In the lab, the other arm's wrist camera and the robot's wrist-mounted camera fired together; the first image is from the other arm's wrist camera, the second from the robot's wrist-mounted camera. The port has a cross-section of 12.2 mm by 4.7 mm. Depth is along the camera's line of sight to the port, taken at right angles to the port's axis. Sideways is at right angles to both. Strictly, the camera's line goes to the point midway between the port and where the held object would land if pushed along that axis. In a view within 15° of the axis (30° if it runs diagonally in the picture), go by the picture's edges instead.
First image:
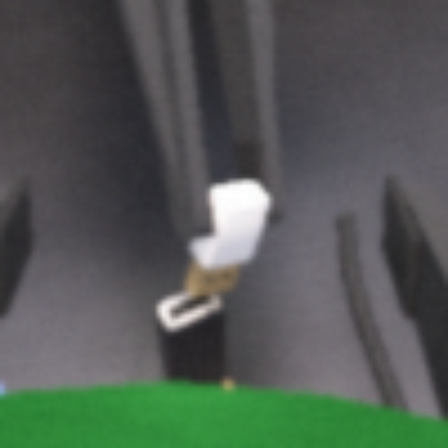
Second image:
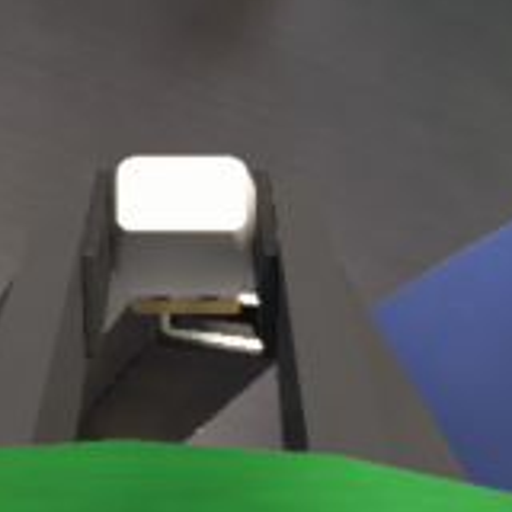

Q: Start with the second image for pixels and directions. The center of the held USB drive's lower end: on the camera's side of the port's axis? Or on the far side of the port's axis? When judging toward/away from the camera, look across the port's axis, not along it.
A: camera's side

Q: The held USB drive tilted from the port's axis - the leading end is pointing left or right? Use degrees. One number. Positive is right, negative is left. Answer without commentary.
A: 12

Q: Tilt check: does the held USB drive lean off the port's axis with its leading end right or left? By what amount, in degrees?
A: right, 12 deg

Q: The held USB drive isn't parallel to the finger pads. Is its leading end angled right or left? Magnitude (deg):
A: 0 deg

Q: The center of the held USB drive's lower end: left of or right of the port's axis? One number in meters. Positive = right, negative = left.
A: -0.0044

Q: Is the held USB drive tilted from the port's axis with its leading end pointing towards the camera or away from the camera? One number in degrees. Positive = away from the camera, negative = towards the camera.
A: 18

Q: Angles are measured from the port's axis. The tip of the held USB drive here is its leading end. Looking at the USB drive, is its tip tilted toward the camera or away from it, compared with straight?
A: away
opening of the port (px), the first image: [189, 305]
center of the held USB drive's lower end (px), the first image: [208, 287]
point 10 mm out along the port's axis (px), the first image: [187, 285]
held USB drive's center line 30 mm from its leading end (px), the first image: [239, 197]
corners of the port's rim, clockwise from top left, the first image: [163, 308], [206, 289], [214, 303], [171, 322]
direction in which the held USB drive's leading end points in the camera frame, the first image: [-0.25, 0.74, 0.62]
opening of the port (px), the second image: [218, 316]
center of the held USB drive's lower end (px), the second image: [186, 294]
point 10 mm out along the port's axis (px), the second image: [250, 283]
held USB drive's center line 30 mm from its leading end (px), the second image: [182, 196]
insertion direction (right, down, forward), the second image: [-0.36, 0.42, 0.84]
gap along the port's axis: 0.0044 m
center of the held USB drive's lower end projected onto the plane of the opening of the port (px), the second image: [172, 309]
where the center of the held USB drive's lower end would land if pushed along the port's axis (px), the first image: [209, 296]

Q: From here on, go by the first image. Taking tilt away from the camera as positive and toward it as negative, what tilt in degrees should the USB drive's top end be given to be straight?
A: -15°

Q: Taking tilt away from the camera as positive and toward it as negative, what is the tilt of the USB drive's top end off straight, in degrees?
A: +15°
